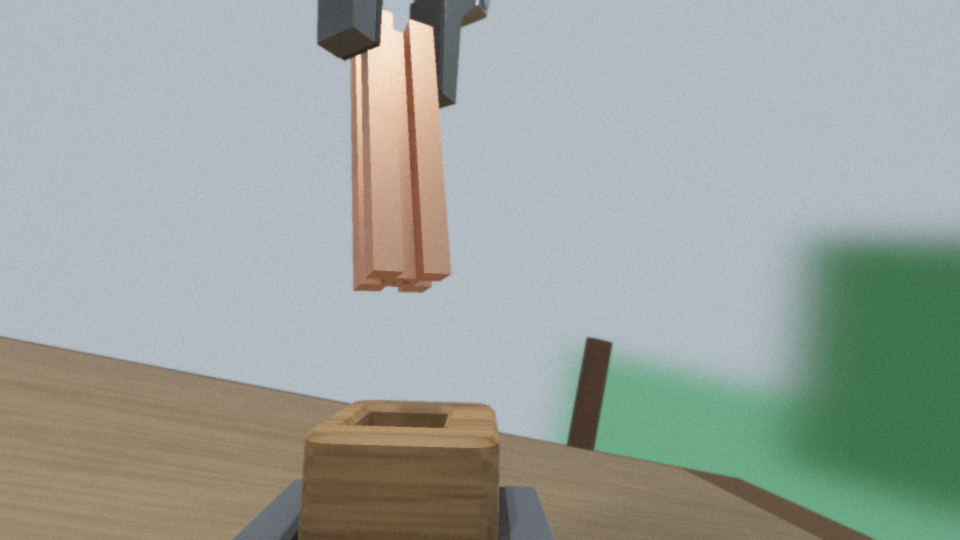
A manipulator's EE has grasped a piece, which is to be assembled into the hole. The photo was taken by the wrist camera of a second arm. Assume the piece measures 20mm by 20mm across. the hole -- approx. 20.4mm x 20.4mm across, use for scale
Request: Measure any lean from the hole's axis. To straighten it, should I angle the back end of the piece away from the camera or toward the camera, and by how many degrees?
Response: Toward the camera, 10 degrees
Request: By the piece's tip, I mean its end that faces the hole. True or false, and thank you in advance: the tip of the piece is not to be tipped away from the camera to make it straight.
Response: False
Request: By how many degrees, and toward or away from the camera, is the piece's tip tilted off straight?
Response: 10 degrees, toward the camera.
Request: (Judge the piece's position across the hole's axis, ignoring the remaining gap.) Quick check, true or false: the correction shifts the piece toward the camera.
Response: True
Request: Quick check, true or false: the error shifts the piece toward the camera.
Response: False
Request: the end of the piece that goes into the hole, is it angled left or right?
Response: right
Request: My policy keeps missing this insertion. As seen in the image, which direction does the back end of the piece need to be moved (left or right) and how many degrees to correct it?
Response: Right, 5 degrees
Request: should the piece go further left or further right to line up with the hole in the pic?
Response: further right
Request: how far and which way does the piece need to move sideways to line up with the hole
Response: 2 mm right
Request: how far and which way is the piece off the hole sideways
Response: 2 mm left
